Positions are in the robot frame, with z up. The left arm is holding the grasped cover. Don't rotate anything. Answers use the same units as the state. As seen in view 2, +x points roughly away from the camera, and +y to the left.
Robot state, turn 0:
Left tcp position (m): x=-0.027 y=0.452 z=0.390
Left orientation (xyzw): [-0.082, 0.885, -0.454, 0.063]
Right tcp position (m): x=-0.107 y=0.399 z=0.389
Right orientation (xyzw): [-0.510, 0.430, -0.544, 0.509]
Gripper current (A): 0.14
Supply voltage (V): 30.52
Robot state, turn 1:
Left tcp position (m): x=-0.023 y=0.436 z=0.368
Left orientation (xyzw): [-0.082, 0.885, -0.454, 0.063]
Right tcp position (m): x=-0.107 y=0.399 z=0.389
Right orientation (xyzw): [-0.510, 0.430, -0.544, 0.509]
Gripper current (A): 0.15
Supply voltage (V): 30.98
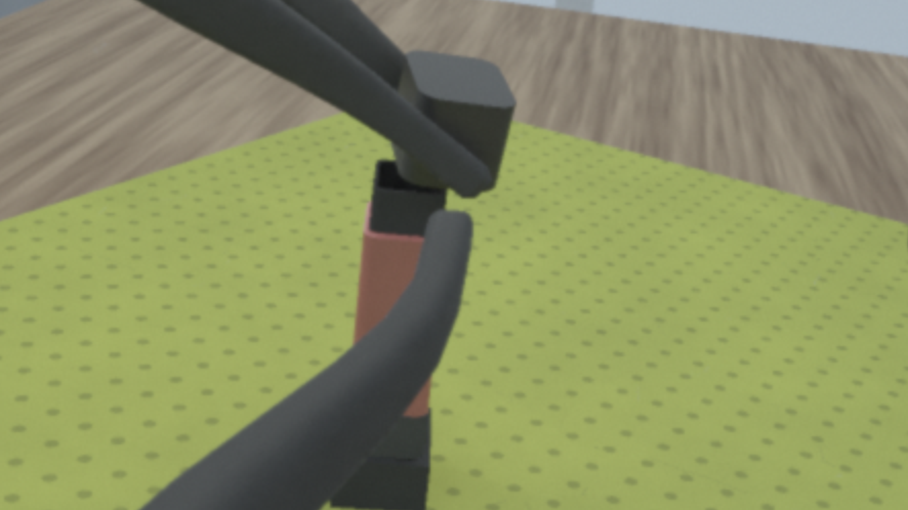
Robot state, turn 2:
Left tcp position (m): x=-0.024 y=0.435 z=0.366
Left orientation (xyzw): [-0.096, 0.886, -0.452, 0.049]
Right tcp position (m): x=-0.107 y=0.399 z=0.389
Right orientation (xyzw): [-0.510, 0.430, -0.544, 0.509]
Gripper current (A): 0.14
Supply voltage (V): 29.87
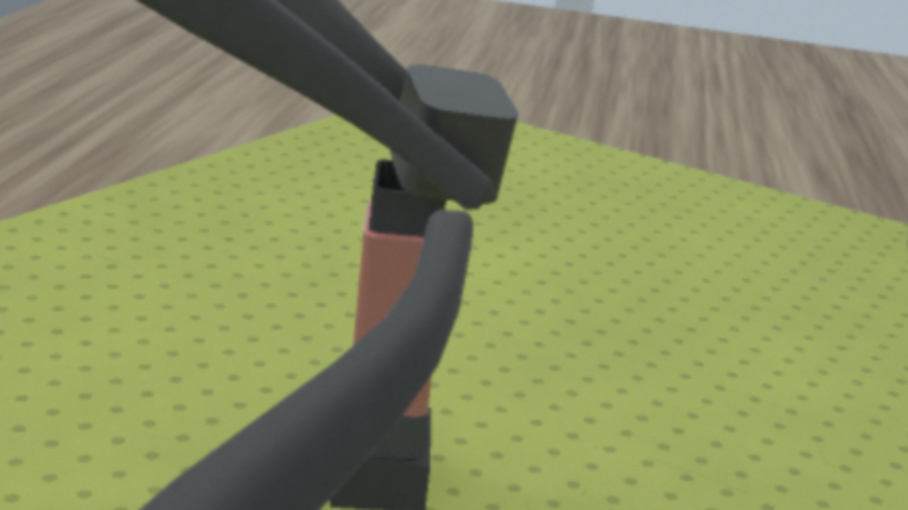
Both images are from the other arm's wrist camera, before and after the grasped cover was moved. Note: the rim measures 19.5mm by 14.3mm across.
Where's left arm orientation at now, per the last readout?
[-0.096, 0.886, -0.452, 0.049]

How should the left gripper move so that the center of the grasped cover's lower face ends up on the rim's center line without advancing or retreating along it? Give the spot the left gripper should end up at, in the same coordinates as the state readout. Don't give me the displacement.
x=-0.022 y=0.441 z=0.366

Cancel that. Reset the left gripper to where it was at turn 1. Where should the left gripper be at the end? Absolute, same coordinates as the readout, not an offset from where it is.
x=-0.023 y=0.436 z=0.368
